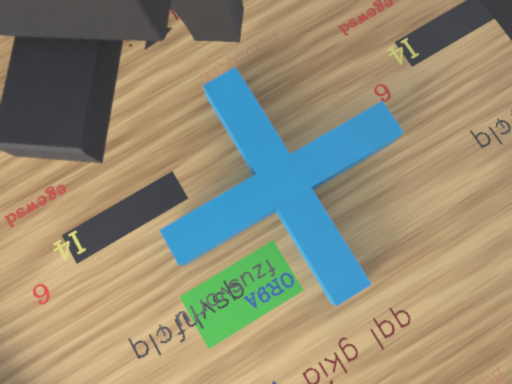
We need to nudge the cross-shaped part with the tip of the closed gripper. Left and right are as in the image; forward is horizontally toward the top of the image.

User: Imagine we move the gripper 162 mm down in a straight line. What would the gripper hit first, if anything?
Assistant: The cross-shaped part
